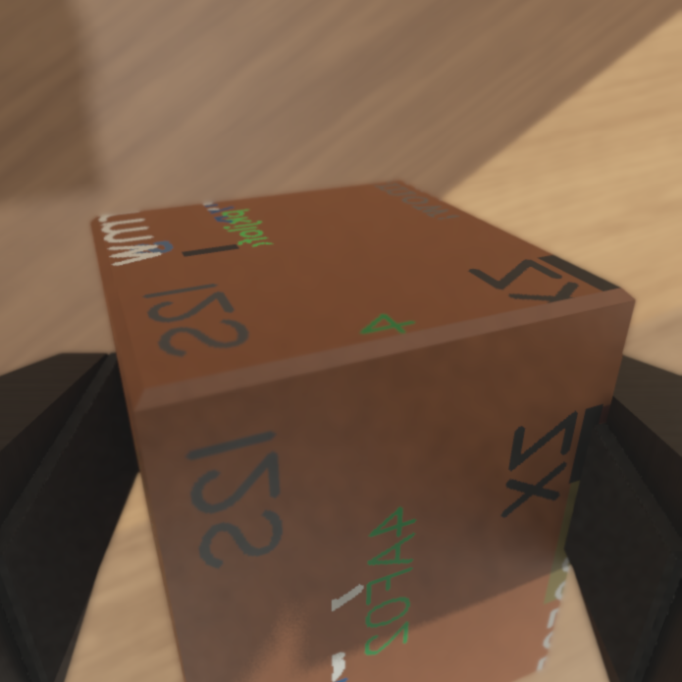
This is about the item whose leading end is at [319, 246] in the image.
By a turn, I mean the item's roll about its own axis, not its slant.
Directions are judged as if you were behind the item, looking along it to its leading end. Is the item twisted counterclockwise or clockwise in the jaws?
Clockwise

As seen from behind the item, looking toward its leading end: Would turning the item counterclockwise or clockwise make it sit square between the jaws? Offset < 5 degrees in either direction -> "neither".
Counterclockwise

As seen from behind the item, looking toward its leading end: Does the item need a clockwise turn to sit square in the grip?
No

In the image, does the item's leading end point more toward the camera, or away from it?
Toward
